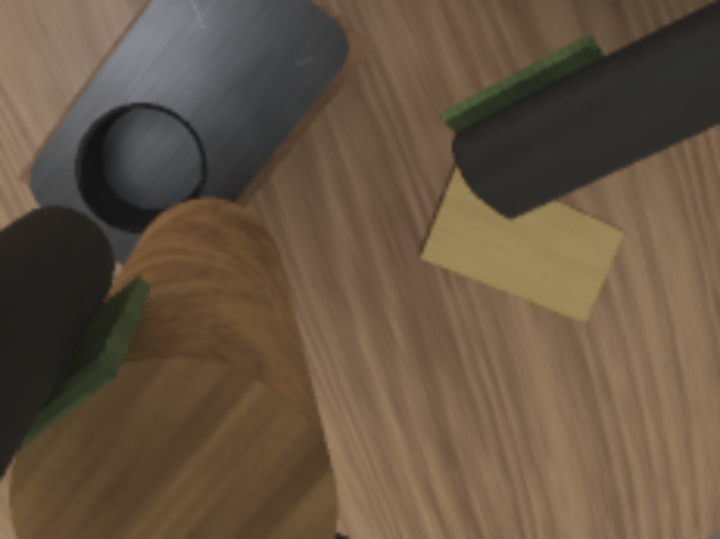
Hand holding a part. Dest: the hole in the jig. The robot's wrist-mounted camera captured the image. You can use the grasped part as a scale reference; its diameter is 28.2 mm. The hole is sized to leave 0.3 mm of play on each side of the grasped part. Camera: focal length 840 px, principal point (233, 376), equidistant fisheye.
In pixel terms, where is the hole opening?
(140, 168)
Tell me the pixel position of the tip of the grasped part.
(207, 272)
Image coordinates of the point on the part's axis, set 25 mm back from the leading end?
(202, 307)
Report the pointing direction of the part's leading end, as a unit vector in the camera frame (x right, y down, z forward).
[0.00, -0.34, 0.94]
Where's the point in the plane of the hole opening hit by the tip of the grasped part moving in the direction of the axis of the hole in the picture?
(213, 232)
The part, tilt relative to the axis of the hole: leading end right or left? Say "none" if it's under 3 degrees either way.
none
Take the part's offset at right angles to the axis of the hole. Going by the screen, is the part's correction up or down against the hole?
The correction is up on the screen.
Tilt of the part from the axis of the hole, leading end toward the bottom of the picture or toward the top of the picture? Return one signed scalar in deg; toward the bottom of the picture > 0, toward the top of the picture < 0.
-0.1
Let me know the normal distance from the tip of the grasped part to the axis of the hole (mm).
23.0
